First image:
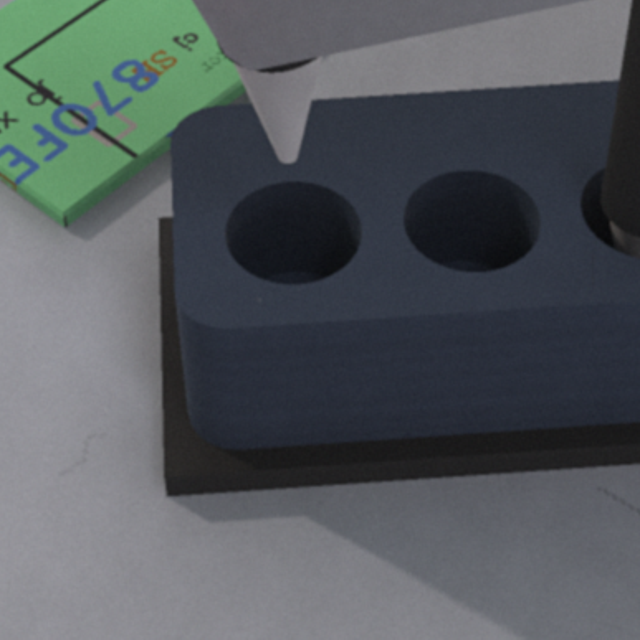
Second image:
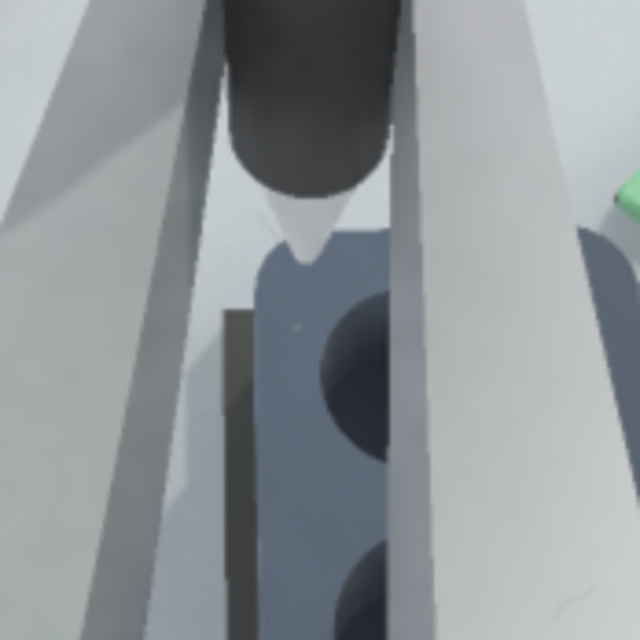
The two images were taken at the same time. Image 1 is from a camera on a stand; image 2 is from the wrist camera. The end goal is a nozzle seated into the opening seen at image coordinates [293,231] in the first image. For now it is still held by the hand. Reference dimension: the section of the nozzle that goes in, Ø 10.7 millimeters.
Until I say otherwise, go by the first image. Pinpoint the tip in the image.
[288, 156]
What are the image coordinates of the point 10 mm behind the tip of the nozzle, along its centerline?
[281, 94]
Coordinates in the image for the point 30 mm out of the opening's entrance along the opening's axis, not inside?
[288, 59]
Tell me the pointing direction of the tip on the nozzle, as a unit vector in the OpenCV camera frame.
[0.07, 0.68, 0.73]
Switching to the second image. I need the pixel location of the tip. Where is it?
[306, 252]
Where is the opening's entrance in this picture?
[410, 375]
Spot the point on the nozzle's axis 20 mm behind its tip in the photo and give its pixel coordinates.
[309, 123]
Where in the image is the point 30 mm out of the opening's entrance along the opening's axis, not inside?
[435, 231]
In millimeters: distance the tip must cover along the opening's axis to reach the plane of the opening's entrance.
25.0 mm
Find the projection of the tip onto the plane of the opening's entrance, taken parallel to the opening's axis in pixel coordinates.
[300, 369]
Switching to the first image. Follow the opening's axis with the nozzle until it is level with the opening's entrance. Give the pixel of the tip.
[292, 296]
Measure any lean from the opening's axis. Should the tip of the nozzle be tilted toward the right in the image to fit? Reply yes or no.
no
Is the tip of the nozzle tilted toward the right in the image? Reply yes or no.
yes
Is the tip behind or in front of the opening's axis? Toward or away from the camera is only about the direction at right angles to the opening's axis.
in front
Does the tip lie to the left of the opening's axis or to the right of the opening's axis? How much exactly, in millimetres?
left, 0.4 mm
